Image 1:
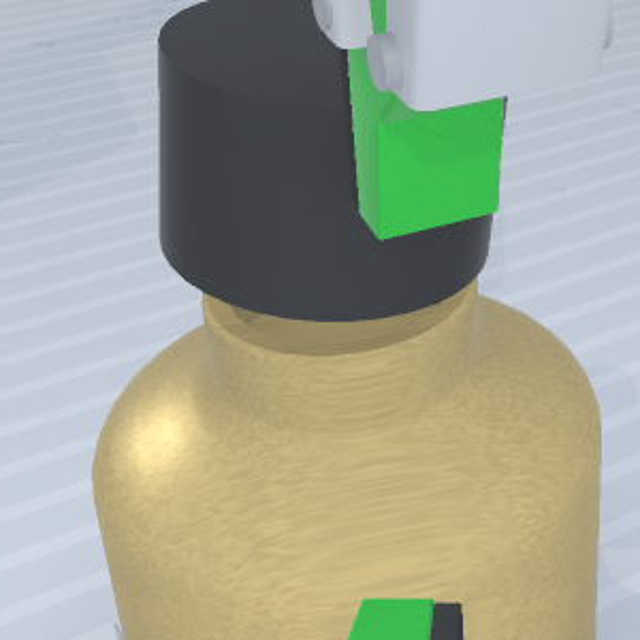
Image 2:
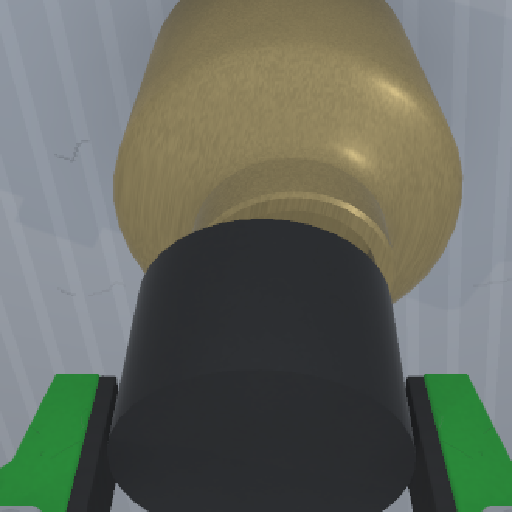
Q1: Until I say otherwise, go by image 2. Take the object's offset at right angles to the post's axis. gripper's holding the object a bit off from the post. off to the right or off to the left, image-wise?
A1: to the left
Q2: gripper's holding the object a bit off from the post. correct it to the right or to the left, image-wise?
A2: to the right
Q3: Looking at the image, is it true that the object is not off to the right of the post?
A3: Yes
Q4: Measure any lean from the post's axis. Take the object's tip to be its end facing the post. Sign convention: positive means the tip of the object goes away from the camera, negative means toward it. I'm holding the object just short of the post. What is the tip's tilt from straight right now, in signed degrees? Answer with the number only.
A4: -7
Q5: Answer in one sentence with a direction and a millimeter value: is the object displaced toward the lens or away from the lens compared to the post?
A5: It is displaced 2.6 mm toward the lens.
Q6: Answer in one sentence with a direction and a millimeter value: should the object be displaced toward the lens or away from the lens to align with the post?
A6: It should be displaced 2.6 mm away from the lens.
